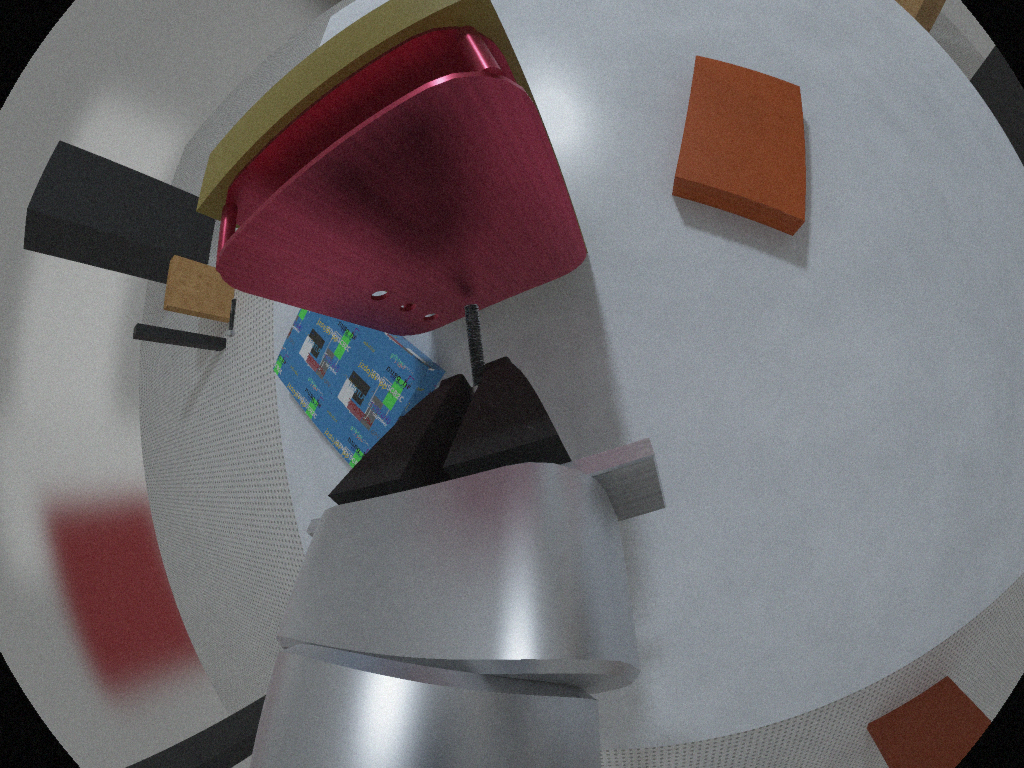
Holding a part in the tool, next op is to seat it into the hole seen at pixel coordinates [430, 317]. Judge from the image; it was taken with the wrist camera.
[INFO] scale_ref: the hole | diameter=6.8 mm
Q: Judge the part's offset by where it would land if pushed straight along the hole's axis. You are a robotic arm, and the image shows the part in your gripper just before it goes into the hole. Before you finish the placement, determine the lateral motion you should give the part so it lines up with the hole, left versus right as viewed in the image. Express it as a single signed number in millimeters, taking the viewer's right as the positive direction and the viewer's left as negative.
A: -18 mm

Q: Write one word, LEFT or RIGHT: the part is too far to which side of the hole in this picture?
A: RIGHT

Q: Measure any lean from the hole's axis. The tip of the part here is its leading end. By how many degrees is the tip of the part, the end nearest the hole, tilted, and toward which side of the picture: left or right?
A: 9.1° to the right

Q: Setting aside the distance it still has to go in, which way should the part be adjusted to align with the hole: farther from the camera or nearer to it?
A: Farther

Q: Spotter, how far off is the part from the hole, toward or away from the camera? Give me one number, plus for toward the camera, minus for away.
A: +7 mm

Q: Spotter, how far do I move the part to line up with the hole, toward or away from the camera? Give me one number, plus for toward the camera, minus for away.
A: -7 mm
